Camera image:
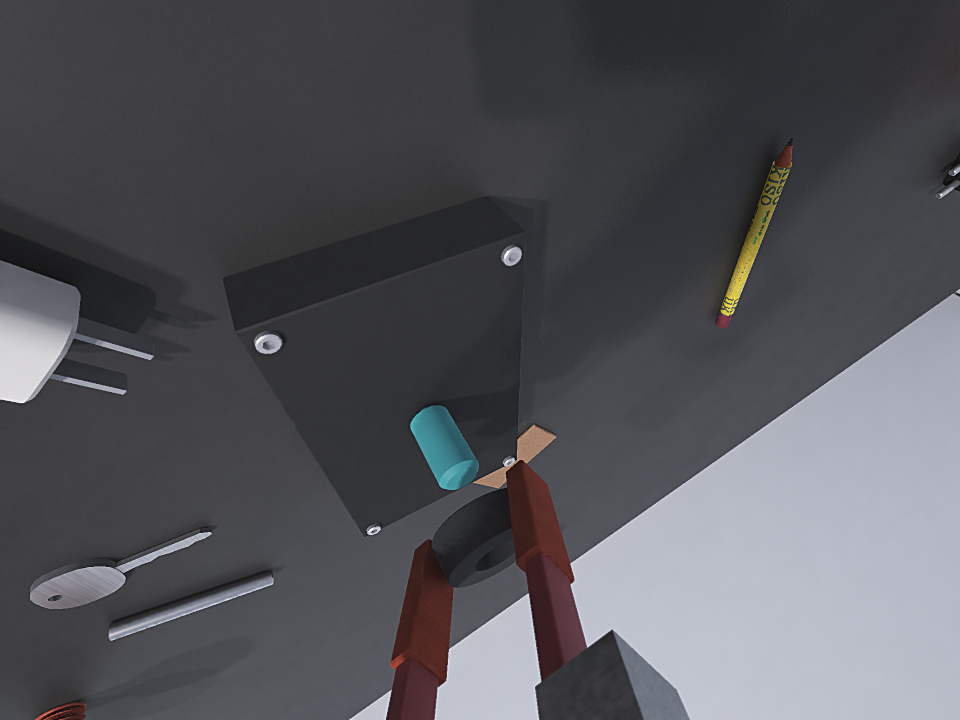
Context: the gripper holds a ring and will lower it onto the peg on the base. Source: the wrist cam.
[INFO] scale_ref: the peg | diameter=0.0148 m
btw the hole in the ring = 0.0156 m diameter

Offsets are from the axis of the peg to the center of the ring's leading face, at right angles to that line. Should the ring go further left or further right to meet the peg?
right
